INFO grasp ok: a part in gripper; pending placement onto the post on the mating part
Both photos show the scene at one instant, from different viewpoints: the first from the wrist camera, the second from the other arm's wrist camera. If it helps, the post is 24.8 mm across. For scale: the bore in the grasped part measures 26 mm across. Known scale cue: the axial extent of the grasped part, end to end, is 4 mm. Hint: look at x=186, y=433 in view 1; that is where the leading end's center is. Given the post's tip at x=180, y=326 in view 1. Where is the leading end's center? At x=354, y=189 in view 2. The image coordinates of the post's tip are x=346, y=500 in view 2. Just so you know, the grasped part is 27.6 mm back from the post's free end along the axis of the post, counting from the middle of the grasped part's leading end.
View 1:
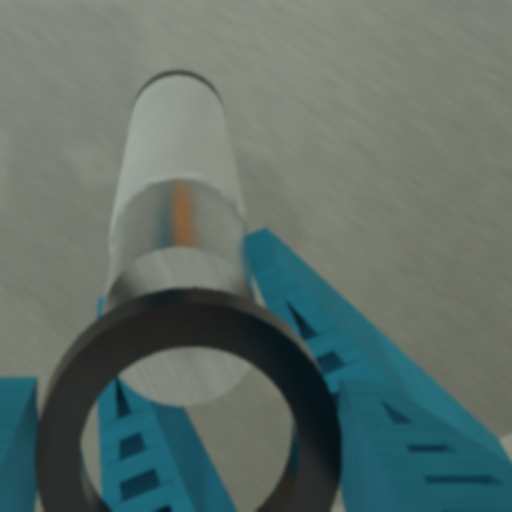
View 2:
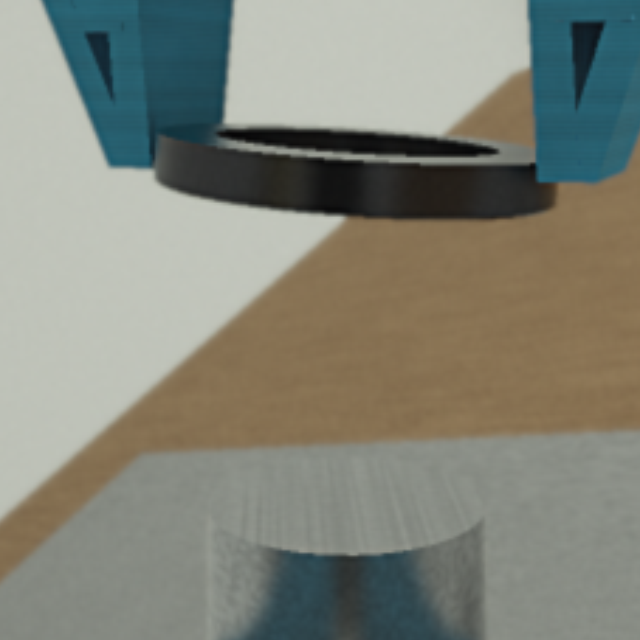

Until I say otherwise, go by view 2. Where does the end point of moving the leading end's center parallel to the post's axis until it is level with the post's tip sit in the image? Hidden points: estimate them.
x=355, y=498

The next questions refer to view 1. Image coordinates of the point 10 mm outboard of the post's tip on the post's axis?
x=181, y=361

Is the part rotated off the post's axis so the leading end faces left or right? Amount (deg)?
4 degrees left

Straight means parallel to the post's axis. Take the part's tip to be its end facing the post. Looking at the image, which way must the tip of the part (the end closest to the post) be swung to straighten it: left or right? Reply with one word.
right

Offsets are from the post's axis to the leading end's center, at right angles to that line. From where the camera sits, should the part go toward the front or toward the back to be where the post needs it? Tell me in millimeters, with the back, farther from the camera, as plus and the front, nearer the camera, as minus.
+0.7 mm

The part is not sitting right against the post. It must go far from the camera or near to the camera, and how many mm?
Far from the camera, by 0.7 mm.

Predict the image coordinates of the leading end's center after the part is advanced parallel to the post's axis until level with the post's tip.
x=184, y=322

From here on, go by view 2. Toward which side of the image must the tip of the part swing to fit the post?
Right
